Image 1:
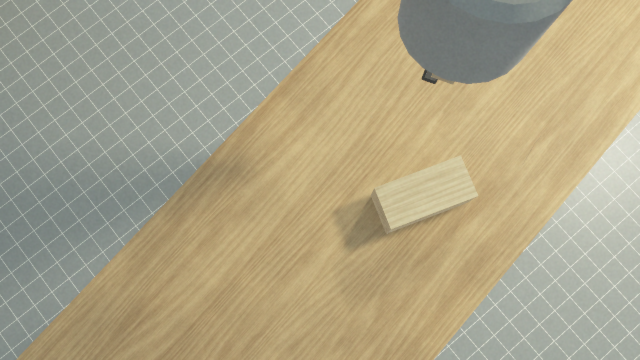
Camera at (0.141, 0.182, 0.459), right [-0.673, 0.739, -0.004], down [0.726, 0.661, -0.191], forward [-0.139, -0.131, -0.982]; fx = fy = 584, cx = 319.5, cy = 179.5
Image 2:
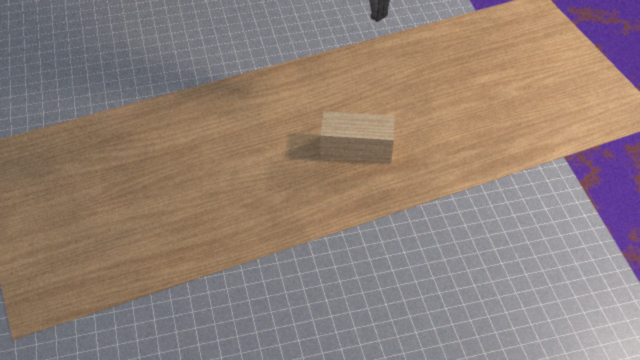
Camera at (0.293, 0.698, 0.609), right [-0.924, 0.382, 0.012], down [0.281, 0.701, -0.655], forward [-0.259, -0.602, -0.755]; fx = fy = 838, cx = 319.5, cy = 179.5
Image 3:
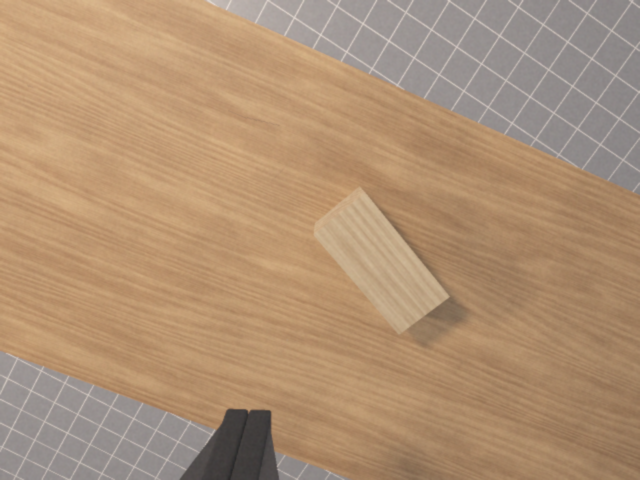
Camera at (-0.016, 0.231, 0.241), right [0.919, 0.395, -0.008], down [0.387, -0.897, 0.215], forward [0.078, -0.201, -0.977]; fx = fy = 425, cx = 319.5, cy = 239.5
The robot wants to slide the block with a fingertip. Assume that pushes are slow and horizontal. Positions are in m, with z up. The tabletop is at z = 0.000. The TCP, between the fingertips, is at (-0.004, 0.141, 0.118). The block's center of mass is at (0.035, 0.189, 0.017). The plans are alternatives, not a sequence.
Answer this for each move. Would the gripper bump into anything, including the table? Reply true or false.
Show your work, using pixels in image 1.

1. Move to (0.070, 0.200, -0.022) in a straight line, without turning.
Path of the gripper's tip: (431, 71) to (397, 243)
Height above the table: 0.118 m to -0.022 m
After 0.103 m, a finger hits the block at (402, 186).
Answer: true

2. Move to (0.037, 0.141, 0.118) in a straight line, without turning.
Path of the gripper's tip: (431, 71) to (388, 118)
Height above the table: 0.118 m to 0.118 m
Nothing is in the way.
Answer: false

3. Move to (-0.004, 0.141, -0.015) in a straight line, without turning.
Path of the gripper's tip: (431, 71) to (402, 130)
Height above the table: 0.118 m to -0.015 m
After 0.119 m, a finger hits the table at (397, 131).
Answer: true
